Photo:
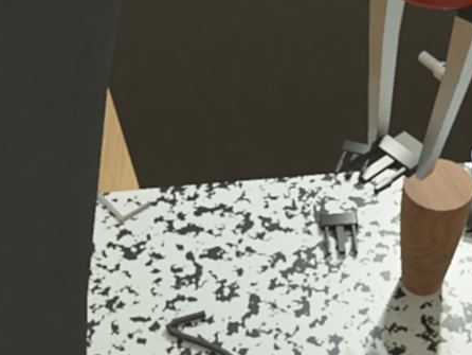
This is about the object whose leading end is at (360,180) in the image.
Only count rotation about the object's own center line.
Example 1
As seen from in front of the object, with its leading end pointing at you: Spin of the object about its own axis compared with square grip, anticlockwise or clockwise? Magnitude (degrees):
6° clockwise
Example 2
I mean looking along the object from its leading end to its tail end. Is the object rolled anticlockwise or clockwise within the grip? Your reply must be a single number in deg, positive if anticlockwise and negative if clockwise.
-6
